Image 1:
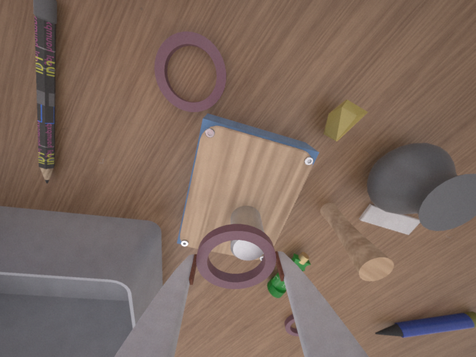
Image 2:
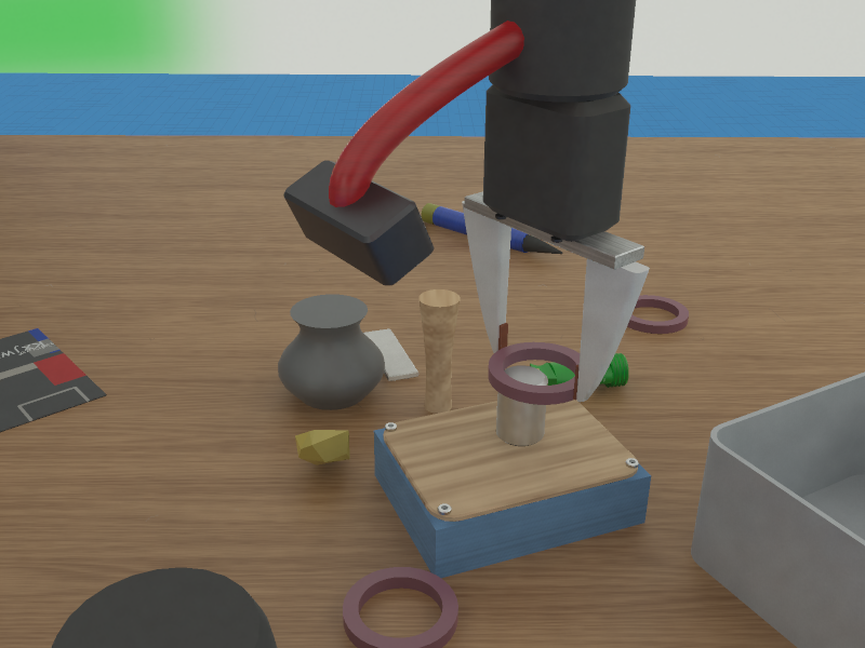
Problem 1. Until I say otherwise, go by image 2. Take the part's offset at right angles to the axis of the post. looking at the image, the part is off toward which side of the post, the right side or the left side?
the right side
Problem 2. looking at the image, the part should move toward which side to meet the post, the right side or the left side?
the left side
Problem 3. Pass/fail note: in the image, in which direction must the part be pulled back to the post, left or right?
Left
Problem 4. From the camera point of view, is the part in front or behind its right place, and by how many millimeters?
In front, 4 mm
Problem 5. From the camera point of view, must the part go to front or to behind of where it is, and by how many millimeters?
To behind, 4 mm
